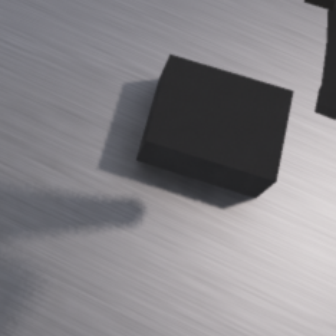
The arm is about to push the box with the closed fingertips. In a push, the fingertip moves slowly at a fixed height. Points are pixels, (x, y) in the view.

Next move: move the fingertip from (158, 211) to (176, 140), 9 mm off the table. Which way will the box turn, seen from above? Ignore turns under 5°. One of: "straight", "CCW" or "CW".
CW
